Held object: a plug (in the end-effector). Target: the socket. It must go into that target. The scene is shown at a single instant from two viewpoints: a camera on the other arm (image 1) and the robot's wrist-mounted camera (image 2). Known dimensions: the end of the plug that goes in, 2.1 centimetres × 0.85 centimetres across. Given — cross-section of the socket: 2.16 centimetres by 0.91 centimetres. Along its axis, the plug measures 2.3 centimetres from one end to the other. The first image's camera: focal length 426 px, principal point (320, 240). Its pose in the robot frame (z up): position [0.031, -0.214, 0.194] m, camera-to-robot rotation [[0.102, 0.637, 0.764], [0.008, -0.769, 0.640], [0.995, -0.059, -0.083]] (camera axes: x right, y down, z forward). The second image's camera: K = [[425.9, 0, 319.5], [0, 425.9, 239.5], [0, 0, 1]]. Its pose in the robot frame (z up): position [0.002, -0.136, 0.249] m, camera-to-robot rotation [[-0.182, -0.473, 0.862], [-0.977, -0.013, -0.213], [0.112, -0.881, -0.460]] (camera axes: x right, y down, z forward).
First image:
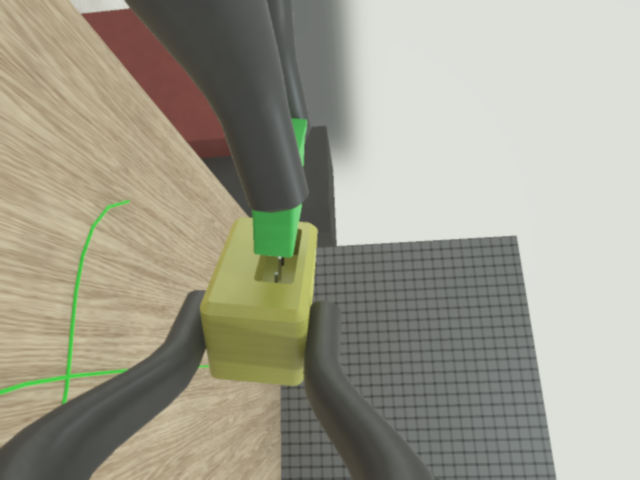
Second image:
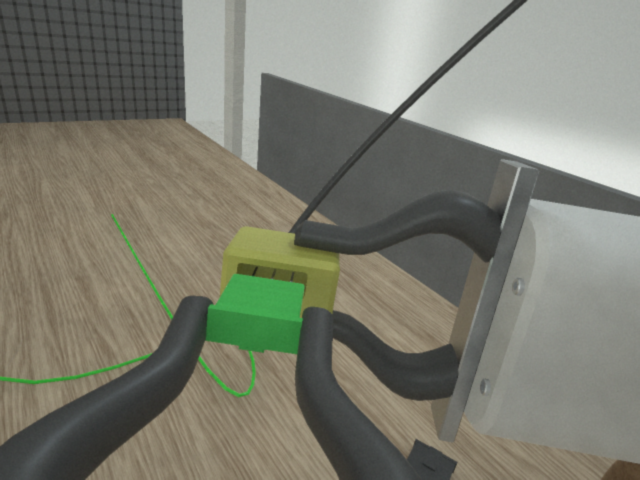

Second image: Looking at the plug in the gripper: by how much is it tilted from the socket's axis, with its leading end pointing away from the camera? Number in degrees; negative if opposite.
0.2

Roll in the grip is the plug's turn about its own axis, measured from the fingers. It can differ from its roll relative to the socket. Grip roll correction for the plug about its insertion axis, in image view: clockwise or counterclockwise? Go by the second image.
counterclockwise

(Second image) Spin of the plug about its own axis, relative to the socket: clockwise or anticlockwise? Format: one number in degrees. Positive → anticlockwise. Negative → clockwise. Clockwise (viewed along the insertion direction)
0.0

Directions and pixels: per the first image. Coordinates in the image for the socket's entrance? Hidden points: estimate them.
(279, 252)

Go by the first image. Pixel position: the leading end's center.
(279, 228)

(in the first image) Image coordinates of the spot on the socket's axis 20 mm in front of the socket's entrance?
(280, 180)

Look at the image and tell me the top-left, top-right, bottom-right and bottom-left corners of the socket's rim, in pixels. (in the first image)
(268, 225), (302, 228), (293, 284), (253, 280)

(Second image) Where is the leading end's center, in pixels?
(267, 291)

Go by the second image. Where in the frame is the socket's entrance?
(271, 281)

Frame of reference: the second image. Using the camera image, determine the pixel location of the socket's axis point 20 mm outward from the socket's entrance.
(260, 312)

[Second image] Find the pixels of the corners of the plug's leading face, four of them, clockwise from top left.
(232, 272), (305, 283), (301, 309), (230, 299)

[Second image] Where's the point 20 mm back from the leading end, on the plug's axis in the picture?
(255, 326)

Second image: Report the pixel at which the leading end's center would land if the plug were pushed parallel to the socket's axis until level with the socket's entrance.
(270, 281)

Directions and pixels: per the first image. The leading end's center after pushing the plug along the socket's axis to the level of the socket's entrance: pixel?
(279, 252)
